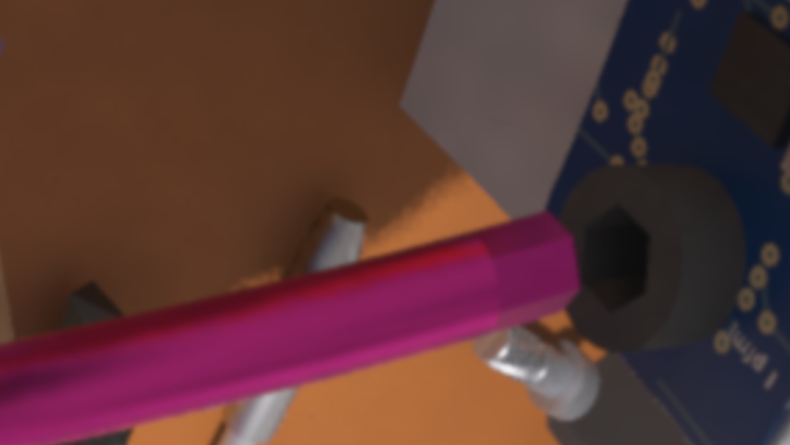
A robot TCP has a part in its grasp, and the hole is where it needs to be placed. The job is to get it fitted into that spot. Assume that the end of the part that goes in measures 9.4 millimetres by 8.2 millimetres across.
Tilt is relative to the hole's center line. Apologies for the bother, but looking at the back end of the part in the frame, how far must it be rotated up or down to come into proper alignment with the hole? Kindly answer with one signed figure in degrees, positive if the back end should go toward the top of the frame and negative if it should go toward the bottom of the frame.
+10°
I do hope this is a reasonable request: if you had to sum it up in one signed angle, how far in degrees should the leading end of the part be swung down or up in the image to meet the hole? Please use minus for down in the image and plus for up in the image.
-10°
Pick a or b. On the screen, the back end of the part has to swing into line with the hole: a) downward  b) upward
b
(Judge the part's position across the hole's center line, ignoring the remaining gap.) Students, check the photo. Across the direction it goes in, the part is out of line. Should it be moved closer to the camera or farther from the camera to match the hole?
Closer
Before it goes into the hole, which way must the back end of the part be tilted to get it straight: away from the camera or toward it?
The back end must be tilted 17° toward the camera.
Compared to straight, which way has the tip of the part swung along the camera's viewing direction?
Toward the camera
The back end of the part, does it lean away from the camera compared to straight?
Yes
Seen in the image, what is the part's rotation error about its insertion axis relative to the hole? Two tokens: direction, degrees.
anticlockwise 8
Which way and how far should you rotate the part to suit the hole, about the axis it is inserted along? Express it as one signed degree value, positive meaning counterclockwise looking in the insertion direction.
-8°
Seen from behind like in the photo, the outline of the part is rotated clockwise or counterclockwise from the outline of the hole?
counterclockwise
